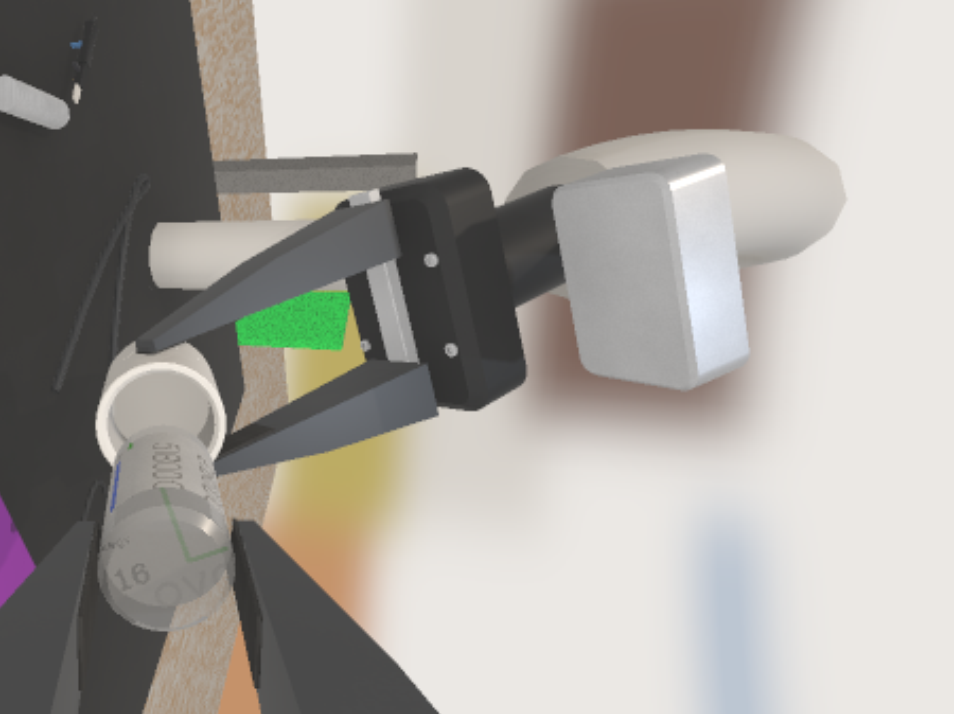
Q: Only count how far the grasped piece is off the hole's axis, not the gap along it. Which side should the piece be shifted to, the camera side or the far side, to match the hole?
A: The camera side, 4 mm.
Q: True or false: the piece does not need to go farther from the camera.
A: True
